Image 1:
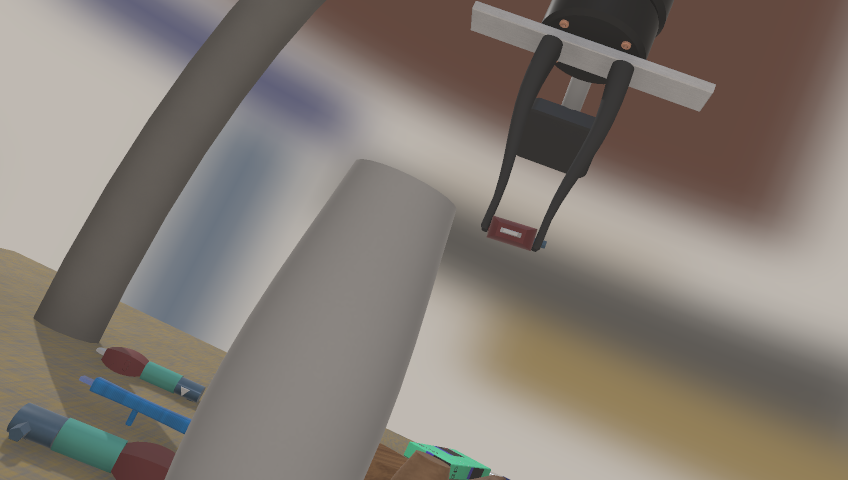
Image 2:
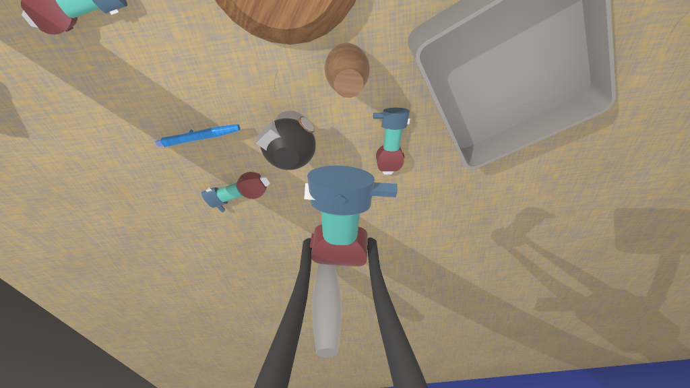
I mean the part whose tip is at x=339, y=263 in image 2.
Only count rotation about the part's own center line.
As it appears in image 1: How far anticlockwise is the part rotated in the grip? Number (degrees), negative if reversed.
5
